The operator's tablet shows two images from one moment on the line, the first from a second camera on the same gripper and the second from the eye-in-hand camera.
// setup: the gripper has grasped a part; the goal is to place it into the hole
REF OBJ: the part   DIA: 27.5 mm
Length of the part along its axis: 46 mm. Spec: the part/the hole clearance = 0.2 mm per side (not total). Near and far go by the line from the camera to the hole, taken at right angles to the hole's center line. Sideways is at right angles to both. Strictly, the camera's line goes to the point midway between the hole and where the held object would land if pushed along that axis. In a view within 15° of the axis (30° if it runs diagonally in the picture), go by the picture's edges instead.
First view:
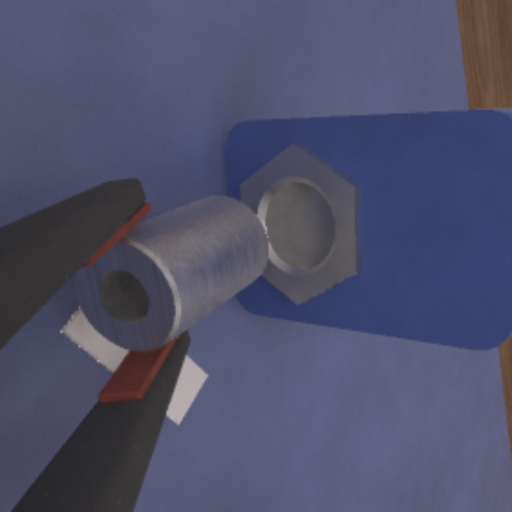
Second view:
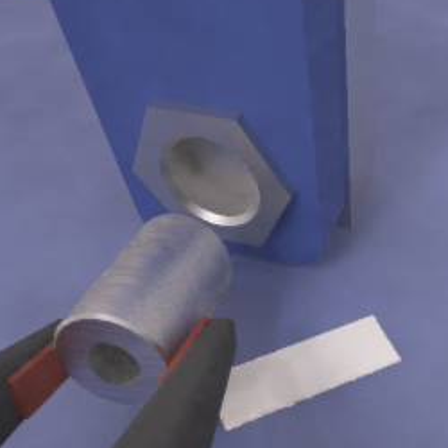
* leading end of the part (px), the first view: [225, 242]
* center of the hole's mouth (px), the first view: [295, 226]
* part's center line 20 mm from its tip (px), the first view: [187, 262]
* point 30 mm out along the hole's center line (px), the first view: [231, 237]
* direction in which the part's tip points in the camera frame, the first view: [0.28, -0.37, 0.89]
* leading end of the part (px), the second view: [184, 259]
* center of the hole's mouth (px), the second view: [209, 183]
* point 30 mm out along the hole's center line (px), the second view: [165, 251]
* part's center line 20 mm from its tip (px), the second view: [157, 299]
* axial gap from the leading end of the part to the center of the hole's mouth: 26.1 mm
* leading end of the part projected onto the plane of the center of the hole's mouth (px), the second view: [220, 200]
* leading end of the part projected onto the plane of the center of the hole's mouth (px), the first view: [281, 233]

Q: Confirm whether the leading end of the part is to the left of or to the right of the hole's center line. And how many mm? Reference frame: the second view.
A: 5.3 mm right

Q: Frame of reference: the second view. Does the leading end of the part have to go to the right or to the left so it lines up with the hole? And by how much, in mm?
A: 5.3 mm left

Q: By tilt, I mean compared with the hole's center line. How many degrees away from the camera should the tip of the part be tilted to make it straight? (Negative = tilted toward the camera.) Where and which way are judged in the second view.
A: -16°

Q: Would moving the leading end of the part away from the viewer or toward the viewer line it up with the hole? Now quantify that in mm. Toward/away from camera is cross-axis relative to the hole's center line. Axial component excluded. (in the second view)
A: 3.3 mm toward

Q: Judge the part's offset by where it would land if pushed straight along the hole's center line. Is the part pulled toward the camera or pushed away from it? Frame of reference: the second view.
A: pushed

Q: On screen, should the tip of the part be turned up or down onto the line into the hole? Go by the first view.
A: down

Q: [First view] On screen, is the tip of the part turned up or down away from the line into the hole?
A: up
